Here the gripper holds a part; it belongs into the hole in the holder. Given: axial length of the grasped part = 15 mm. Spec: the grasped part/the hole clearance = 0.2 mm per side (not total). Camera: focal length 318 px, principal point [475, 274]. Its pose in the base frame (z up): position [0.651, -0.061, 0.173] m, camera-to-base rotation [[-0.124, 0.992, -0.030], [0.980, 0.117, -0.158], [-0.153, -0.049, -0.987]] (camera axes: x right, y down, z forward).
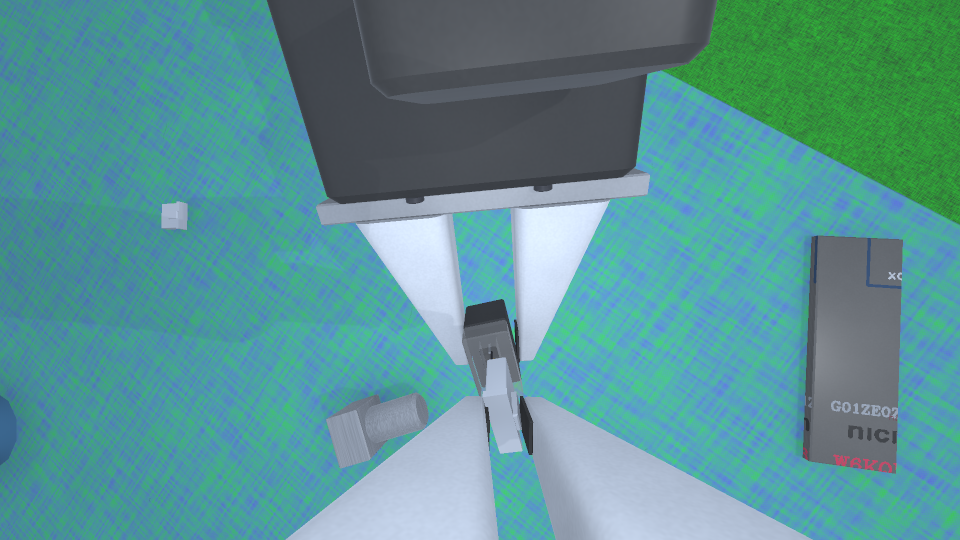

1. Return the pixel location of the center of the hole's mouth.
[493, 370]
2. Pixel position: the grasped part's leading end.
[502, 382]
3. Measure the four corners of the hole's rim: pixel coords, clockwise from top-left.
[478, 349], [496, 346], [508, 389], [491, 392]
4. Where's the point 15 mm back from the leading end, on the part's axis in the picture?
[503, 424]
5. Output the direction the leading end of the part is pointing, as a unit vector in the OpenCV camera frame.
[0.07, -0.39, 0.92]
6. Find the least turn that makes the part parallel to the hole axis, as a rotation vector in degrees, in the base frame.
[-2, -1, 1]
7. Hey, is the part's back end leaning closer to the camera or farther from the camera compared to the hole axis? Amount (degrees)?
0°
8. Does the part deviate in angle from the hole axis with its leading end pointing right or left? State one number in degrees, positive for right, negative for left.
+2
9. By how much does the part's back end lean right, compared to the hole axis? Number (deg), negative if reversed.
-2
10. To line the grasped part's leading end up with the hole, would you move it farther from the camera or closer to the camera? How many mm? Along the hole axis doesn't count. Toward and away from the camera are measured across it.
farther, 4.6 mm
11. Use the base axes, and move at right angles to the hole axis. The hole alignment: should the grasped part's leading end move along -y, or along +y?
-y
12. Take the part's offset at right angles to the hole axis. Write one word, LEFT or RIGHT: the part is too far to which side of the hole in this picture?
RIGHT
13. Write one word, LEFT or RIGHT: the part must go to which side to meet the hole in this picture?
LEFT
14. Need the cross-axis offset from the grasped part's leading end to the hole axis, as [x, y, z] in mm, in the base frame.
[4.6, -2.0, -1.7]
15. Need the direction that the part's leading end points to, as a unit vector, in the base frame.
[-0.42, -0.12, -0.90]
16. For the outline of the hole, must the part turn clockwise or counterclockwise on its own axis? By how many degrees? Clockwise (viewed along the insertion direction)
0°
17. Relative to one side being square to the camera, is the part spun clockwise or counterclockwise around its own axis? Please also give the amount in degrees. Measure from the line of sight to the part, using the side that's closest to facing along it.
counterclockwise, 12°
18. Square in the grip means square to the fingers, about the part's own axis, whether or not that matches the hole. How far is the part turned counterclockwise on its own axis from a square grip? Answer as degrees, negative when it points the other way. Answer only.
+15
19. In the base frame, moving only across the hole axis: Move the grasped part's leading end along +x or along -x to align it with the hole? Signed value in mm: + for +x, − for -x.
+4.6
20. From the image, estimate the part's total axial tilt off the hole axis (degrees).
2°
